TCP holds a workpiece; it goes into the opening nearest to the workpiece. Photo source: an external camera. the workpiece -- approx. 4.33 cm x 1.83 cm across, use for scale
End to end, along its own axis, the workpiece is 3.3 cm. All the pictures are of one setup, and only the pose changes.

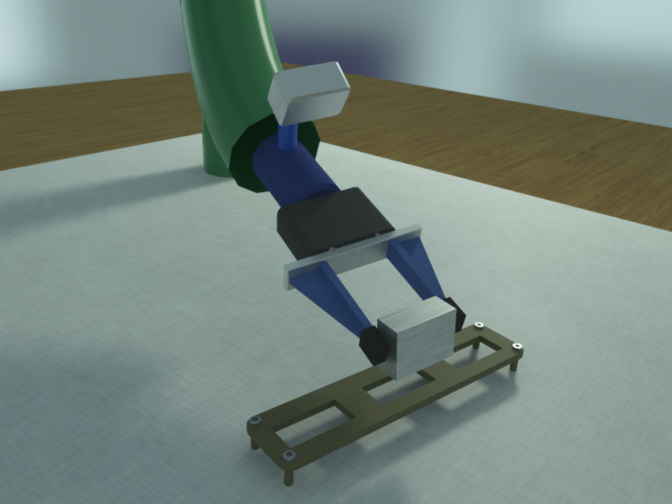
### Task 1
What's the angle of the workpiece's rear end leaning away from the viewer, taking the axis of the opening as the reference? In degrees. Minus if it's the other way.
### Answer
-4
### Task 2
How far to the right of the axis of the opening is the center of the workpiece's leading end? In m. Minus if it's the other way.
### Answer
0.0083
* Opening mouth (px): (399, 383)
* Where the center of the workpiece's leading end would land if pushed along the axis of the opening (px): (411, 392)

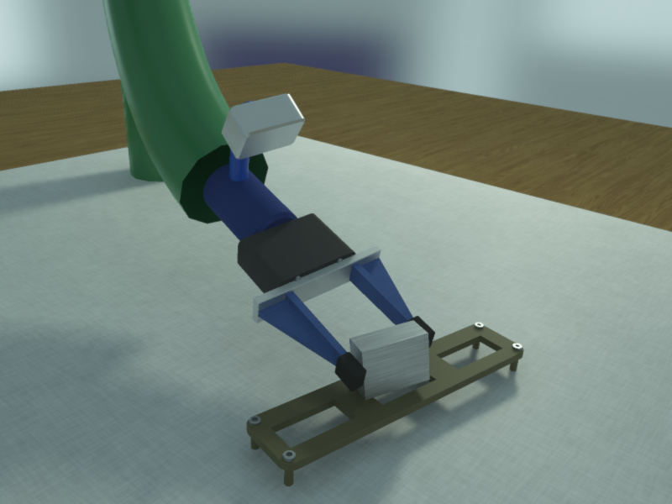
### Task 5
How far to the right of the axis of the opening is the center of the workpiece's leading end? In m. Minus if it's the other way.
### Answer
-0.0050
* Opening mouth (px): (399, 383)
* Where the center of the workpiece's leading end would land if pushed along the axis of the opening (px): (390, 387)

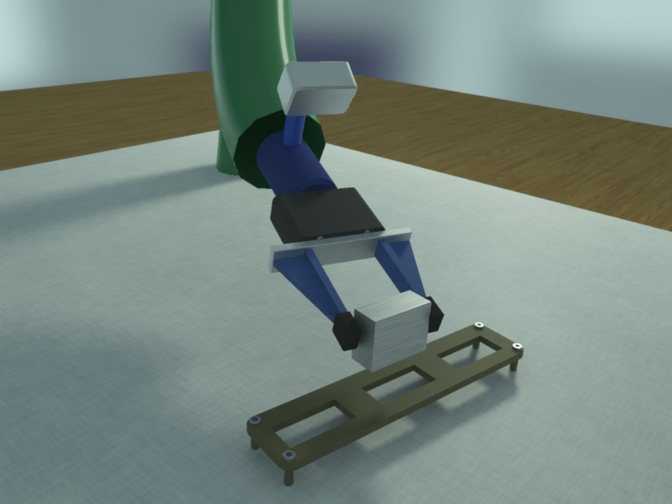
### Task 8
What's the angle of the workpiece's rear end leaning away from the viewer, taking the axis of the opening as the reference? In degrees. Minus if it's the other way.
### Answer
1
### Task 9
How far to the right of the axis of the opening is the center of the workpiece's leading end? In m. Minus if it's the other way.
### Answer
-0.0079
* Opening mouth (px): (399, 383)
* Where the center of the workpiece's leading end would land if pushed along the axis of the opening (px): (385, 389)

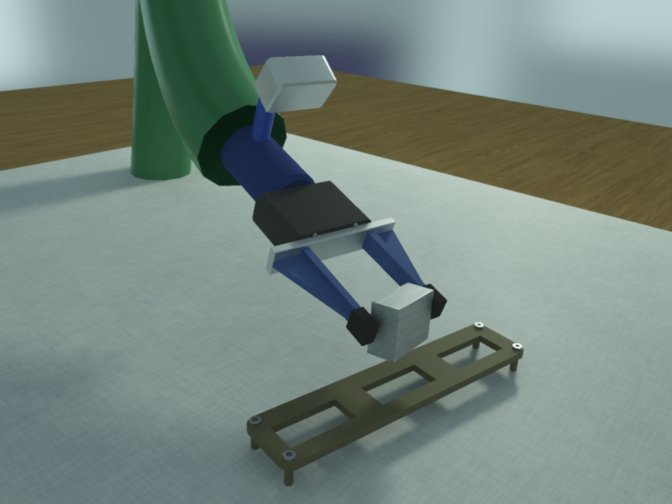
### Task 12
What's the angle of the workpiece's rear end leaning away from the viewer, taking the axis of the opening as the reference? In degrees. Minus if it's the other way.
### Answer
6
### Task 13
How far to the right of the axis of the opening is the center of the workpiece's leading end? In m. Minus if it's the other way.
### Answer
-0.0029
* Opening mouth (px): (399, 383)
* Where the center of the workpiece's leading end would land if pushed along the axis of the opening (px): (395, 380)

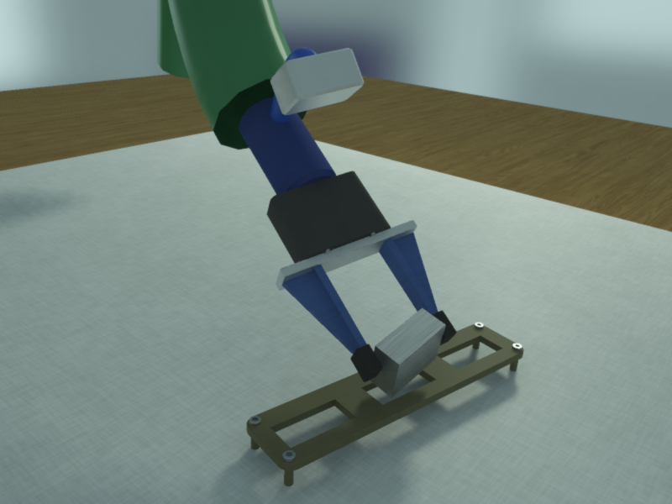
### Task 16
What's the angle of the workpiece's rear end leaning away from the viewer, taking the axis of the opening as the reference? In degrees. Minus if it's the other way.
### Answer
-19
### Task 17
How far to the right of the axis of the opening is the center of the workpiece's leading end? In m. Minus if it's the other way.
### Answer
0.0014
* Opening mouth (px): (399, 383)
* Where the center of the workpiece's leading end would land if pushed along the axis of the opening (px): (401, 381)

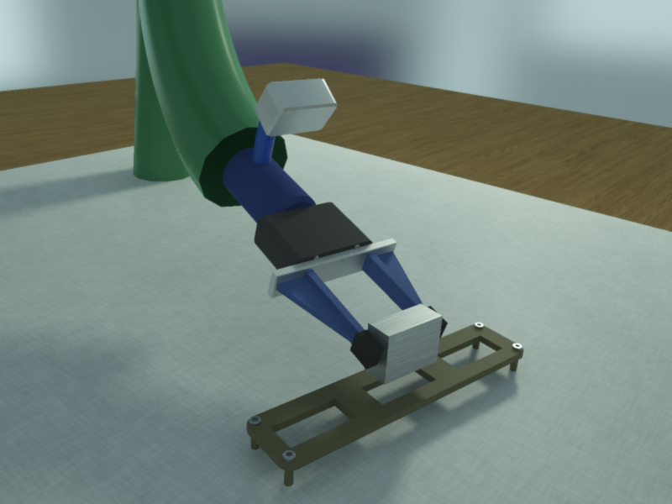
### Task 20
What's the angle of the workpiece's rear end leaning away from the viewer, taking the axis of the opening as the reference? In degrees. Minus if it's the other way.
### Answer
0
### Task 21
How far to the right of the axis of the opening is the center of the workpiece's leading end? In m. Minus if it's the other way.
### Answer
0.0000
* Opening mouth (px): (399, 383)
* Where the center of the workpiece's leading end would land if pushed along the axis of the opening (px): (399, 383)

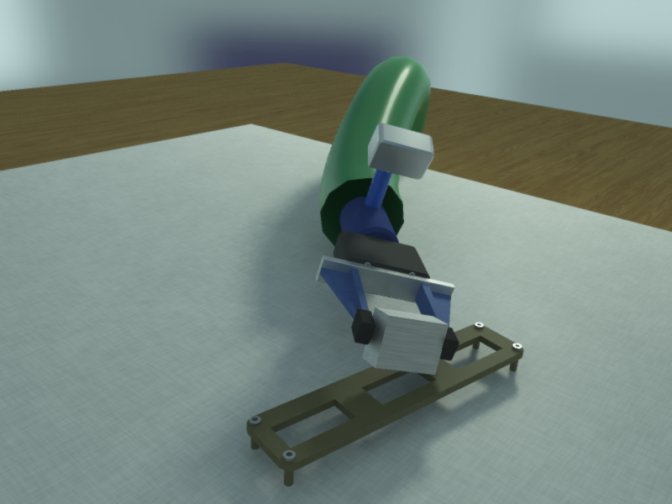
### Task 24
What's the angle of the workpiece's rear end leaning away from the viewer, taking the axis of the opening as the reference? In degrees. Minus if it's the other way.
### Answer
19
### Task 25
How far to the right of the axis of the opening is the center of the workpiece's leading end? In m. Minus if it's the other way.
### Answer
-0.0015
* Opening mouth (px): (399, 383)
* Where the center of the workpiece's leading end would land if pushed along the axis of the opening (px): (397, 379)

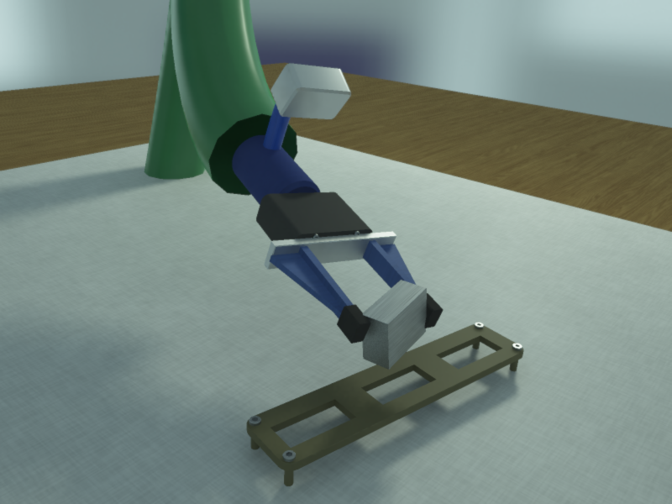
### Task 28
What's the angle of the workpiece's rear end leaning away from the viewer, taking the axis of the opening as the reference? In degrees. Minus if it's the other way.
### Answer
-7
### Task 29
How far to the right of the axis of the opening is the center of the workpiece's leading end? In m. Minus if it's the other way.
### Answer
-0.0048
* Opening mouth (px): (399, 383)
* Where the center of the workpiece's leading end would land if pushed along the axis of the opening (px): (392, 377)
